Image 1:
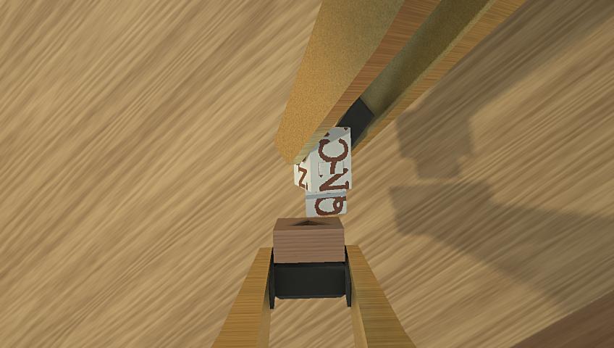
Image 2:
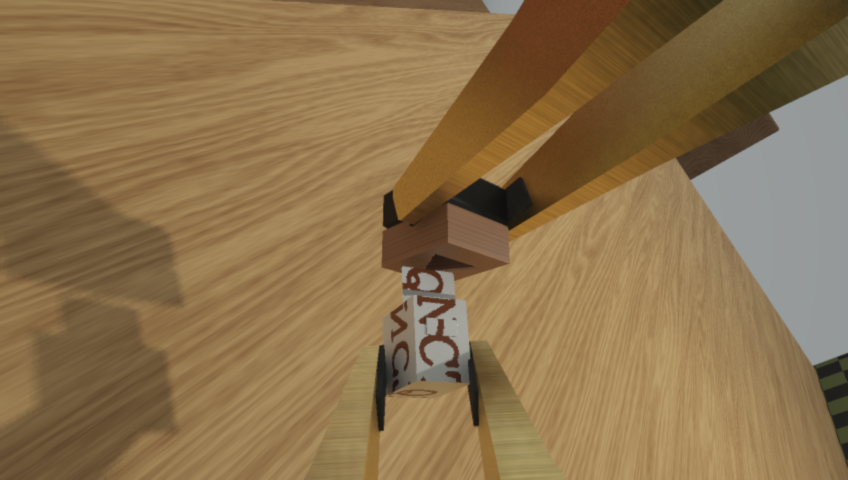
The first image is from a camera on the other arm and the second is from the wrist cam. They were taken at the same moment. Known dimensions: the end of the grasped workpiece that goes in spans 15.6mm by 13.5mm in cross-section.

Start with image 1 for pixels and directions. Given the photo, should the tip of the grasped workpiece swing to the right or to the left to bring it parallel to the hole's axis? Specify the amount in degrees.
0°
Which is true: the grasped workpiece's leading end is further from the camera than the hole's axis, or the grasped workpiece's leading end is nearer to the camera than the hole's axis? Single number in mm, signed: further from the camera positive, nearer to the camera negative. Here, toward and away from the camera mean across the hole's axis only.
4.1
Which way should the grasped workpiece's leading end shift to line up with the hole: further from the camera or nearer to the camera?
nearer
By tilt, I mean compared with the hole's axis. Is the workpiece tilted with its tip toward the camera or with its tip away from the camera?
It's tilted 4° with its tip away from the camera.
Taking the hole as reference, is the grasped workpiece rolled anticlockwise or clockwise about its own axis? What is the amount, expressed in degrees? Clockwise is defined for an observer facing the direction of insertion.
anticlockwise, 17°
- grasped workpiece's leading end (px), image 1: (322, 213)
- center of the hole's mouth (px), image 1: (308, 223)
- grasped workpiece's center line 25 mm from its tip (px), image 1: (320, 145)
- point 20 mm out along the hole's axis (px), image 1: (306, 168)
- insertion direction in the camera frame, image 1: [0.03, 1.00, 0.06]
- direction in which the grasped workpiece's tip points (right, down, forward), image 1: [0.03, 0.99, 0.13]
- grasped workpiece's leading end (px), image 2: (420, 274)
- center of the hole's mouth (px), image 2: (445, 265)
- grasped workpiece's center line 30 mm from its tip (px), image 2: (426, 384)
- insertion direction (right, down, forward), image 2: [0.00, -0.93, 0.36]
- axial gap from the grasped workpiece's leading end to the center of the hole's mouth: 3.0 mm
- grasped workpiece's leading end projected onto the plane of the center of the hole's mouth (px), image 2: (421, 264)
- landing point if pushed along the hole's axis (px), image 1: (322, 220)
